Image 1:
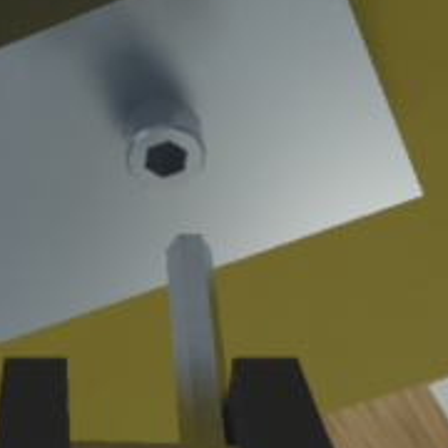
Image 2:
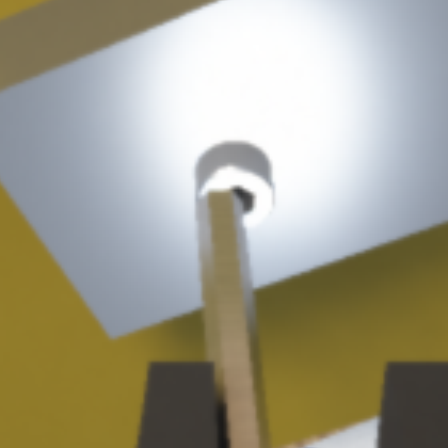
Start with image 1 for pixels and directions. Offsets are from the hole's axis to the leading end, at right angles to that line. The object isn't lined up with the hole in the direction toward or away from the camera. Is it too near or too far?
Too far

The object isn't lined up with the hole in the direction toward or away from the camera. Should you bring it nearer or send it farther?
Nearer

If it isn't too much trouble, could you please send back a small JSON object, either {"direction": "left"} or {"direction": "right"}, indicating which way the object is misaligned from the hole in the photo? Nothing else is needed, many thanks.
{"direction": "right"}

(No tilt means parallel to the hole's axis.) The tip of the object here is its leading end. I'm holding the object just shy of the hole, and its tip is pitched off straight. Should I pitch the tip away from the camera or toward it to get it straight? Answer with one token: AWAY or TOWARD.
TOWARD

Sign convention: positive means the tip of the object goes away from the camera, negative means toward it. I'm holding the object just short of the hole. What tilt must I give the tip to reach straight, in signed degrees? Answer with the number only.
-5
